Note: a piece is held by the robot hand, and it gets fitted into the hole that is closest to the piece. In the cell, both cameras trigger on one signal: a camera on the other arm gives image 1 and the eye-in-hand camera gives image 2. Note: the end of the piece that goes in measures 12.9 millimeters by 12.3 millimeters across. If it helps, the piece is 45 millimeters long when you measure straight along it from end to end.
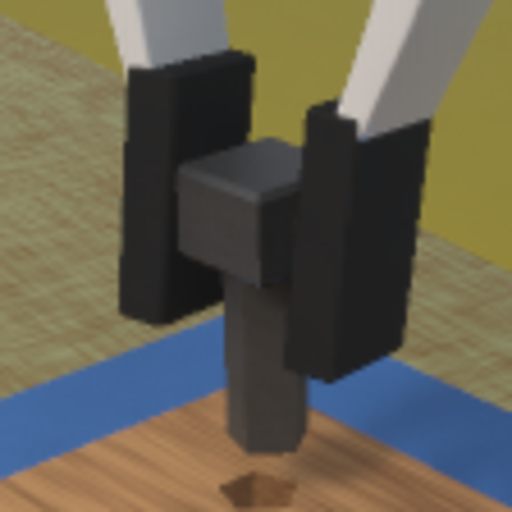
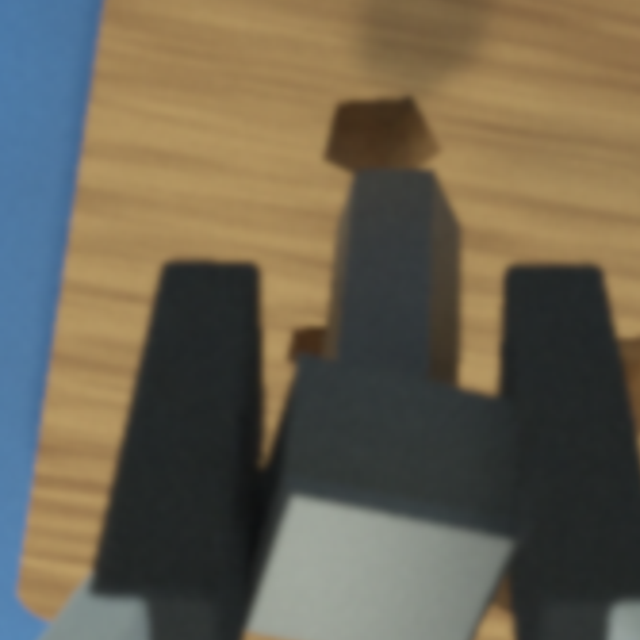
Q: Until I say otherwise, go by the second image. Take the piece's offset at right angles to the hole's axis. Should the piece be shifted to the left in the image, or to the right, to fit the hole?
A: It should be shifted to the left.

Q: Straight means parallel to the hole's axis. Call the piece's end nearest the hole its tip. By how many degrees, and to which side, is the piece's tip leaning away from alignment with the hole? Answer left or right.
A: 2 degrees, right

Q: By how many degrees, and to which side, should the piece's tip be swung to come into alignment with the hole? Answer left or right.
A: 2 degrees, left
